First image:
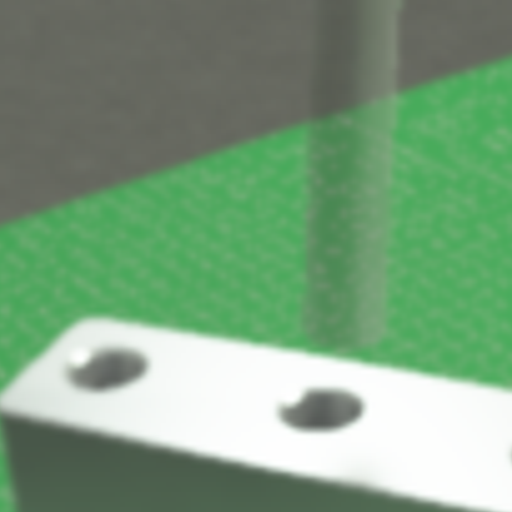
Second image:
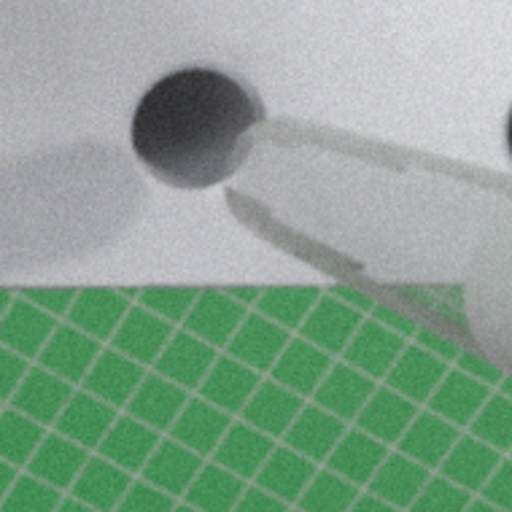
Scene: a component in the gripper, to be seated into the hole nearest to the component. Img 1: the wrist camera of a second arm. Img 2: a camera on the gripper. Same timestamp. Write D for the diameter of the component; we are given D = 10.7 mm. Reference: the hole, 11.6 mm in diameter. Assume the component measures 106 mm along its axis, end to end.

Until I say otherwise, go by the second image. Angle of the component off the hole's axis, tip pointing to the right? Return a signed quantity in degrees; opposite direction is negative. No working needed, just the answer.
-1
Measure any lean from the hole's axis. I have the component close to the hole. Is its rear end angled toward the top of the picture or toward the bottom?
Top
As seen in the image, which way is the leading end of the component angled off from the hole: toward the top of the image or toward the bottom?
bottom
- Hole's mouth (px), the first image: [320, 409]
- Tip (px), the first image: [343, 336]
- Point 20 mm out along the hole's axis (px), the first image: [311, 284]
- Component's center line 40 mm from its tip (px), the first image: [354, 48]
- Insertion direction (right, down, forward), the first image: [0.06, 0.87, 0.50]
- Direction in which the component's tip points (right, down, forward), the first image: [-0.03, 0.92, 0.38]
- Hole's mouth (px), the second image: [195, 132]
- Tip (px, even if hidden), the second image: [282, 178]
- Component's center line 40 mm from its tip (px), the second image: [467, 252]
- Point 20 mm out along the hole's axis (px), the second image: [246, 192]
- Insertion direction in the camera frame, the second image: [-0.02, -0.26, 0.97]
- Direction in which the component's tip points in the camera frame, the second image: [-0.05, -0.10, 0.99]
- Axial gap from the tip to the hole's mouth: 13.1 mm
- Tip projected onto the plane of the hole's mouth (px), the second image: [245, 139]
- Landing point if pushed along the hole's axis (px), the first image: [348, 417]
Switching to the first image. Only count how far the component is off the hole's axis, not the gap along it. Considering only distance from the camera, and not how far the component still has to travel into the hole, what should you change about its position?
Move it farther from the camera
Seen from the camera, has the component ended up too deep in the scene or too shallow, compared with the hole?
Too shallow
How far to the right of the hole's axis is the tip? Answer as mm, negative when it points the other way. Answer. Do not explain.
3.9
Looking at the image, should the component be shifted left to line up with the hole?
Yes
